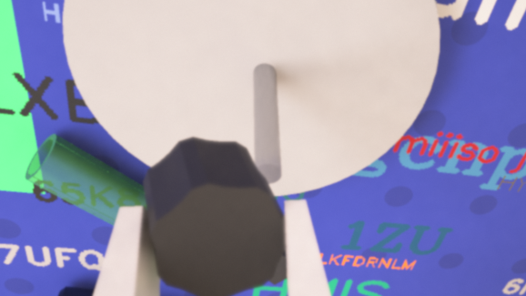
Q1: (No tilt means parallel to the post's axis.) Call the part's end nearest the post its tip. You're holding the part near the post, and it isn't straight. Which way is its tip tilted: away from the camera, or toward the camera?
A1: away

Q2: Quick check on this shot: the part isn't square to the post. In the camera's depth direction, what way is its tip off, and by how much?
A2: Away from the camera, 17°

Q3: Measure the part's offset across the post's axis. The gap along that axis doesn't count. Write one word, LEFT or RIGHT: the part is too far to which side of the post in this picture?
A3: LEFT

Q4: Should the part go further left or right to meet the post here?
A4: right

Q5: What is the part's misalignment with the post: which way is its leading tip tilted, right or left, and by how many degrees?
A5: Left, 11 degrees

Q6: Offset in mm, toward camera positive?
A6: 18.8 mm

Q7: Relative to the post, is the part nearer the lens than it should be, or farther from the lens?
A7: Nearer
